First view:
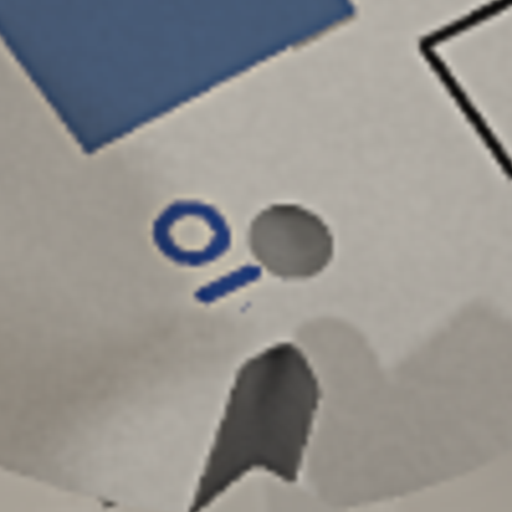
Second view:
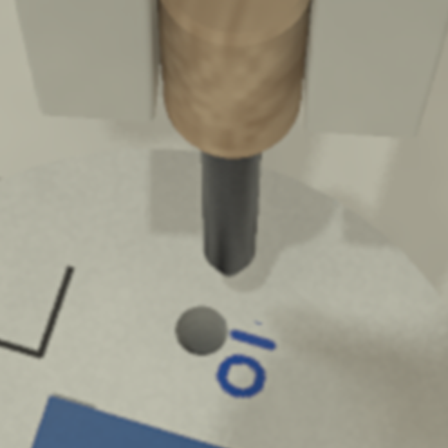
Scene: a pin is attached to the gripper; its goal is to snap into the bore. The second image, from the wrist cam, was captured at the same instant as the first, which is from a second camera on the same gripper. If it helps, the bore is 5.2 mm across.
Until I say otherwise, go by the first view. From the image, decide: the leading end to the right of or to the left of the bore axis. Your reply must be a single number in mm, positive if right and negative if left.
+2.0

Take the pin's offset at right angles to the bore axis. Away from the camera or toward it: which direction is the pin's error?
Away from the camera.
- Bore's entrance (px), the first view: [290, 242]
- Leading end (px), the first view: [286, 359]
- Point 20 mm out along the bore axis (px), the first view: [220, 443]
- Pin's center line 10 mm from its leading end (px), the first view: [253, 464]
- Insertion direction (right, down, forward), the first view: [0.24, -0.38, 0.89]
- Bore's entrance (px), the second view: [201, 330]
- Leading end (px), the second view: [229, 265]
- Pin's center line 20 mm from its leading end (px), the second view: [231, 121]
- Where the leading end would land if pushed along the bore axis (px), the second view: [228, 300]
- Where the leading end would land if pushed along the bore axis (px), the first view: [305, 302]
